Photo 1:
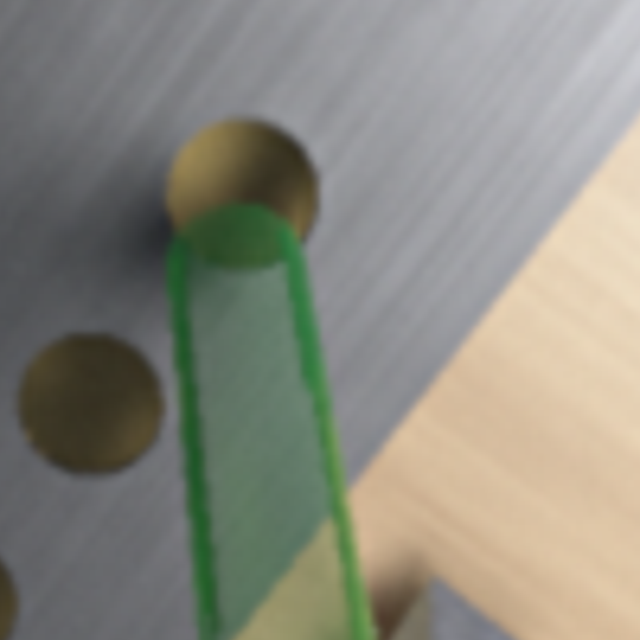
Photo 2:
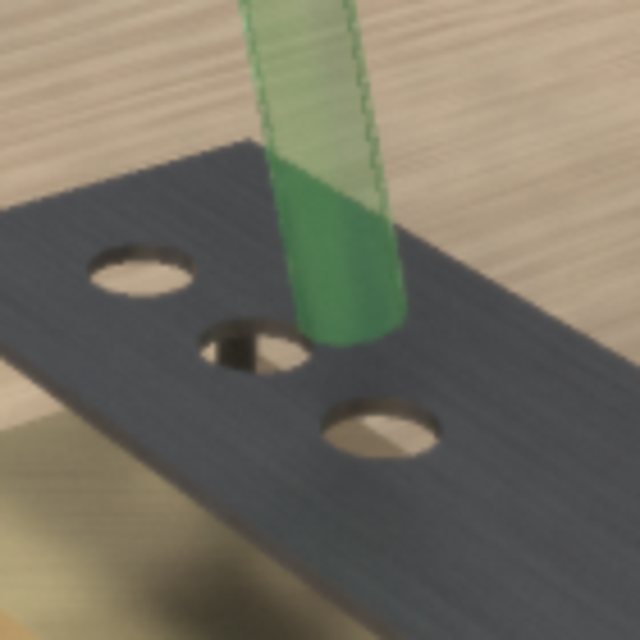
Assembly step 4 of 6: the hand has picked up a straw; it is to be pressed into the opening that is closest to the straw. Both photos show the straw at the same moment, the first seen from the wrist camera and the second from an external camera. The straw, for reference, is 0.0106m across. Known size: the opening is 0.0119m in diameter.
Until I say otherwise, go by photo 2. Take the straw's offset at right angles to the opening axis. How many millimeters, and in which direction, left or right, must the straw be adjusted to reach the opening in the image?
3 mm, right

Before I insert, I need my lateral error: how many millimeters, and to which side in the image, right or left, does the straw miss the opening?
3 mm, left

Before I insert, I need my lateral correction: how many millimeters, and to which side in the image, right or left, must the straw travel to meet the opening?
3 mm, right

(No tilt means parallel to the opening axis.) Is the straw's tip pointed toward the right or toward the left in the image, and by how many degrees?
Toward the right, 11°

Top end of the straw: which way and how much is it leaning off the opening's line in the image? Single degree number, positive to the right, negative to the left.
-11°

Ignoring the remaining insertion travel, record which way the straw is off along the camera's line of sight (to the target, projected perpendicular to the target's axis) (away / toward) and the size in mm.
Away, 2 mm

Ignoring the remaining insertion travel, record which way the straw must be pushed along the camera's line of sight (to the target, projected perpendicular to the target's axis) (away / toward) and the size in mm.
Toward, 2 mm

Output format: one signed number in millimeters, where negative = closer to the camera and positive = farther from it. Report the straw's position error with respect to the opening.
2
